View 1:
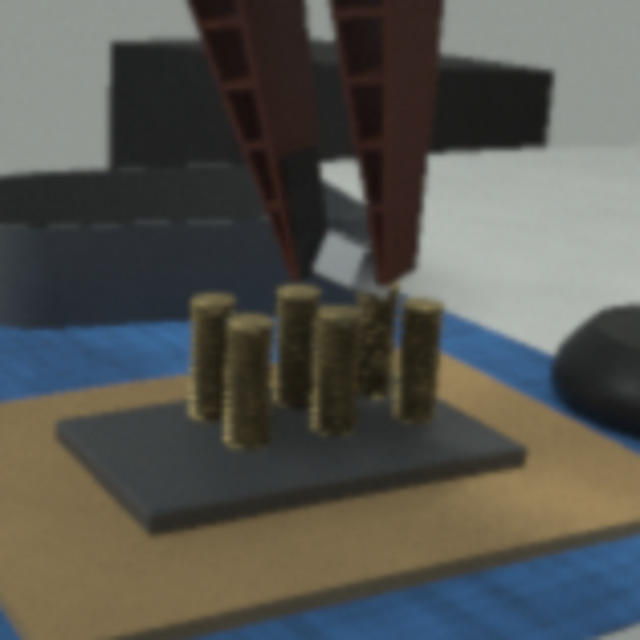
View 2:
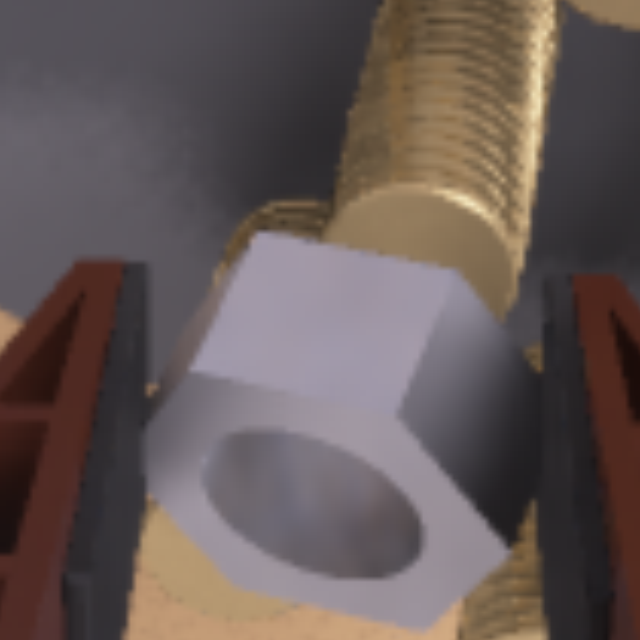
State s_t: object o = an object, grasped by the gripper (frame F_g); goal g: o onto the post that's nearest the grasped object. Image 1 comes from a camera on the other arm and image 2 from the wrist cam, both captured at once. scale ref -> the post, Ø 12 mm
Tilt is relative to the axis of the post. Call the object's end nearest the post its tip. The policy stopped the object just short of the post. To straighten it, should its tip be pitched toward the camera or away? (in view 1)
Its tip should be pitched away from the camera.
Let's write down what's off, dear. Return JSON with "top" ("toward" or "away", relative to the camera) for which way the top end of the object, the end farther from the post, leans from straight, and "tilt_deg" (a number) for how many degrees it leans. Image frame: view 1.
{"top": "away", "tilt_deg": 7}
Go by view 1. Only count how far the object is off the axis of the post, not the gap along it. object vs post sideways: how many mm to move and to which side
1.9 mm, left
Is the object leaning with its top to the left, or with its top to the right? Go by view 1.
Top to the right
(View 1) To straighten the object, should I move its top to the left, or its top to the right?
Top to the left
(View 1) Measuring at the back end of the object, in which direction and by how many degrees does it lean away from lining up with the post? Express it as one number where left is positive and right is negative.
-18°
